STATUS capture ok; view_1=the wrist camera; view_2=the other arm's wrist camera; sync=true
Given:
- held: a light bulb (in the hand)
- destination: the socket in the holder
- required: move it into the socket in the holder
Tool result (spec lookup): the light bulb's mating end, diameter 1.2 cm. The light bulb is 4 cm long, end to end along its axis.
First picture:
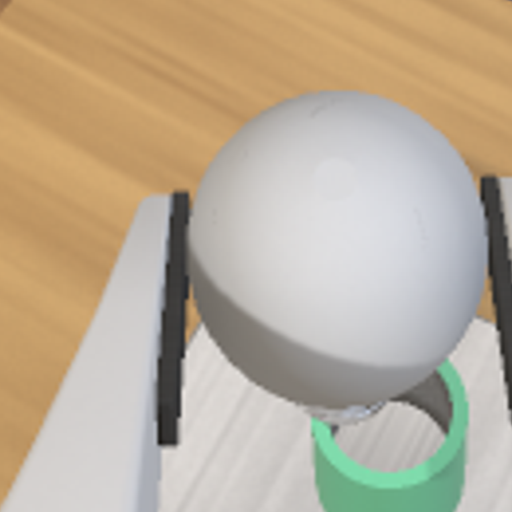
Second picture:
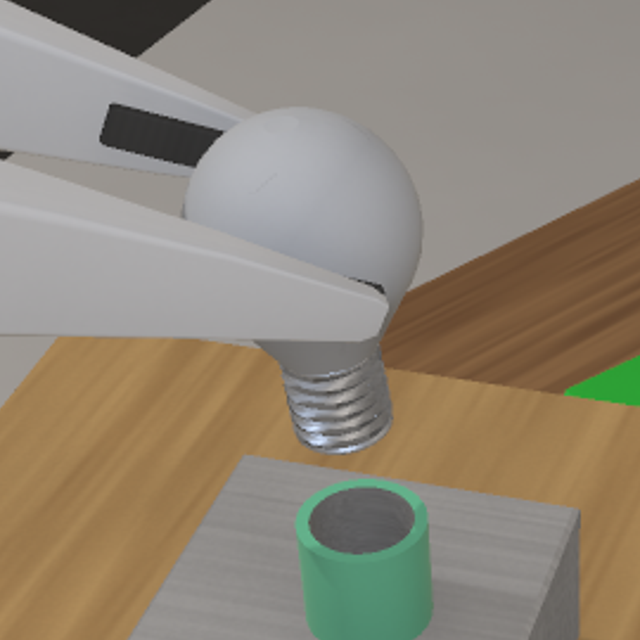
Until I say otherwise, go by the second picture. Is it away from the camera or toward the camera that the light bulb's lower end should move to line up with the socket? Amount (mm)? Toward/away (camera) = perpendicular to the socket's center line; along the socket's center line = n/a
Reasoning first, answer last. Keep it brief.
The second picture: lower end at (344, 425), socket at (361, 519)
The first picture: lower end at (341, 364), socket at (389, 408)
Let g be the gap along the axis, d the offset away from the second picture's camera, and s the offset to the right in the second picture
s ≈ -1.0 mm
In the second picture it looks 11.2 mm out along the axis: 0.77 g + 0.63 d = 11.2
In the first picture it looks -4.5 mm across the axis (right is positive): -1.0 d + 0.08 s = -4.5
Solving: g = 10.9 mm, d = 4.4 mm
Answer: toward, 4.4 mm
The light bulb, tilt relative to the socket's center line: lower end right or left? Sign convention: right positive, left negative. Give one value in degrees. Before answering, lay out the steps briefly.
Lower end at (344, 425)
30 mm back along its center line: (298, 207)
If it were straight, that would be at (324, 202)
The difference has a component of 26.2 px left
At about 9.4 px/mm, that's 26.2 / 9.4 = 2.8 mm
Its tail end leans asin(2.8 / 30) = 5° that way, so its lower end points right
Answer: 5
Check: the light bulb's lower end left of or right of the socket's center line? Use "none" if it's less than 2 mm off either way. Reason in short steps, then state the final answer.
Lower end at (344, 425), socket at (361, 519)
Gap along the axis ≈ 10.8 mm
Pushed straight in, it lands at (351, 497)
Its miss has a component of 8.5 px left
Scale that way ≈ 8.41 px/mm
Offset = 8.5 / 8.41 = 1.0 mm
Answer: none
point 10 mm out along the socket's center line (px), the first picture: (389, 361)
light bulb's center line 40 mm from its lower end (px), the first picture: (335, 179)
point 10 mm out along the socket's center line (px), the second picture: (355, 453)
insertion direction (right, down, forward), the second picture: [-0.02, 0.77, 0.64]
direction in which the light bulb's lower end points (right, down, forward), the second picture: [0.07, 0.74, 0.66]
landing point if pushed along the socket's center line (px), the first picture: (343, 415)
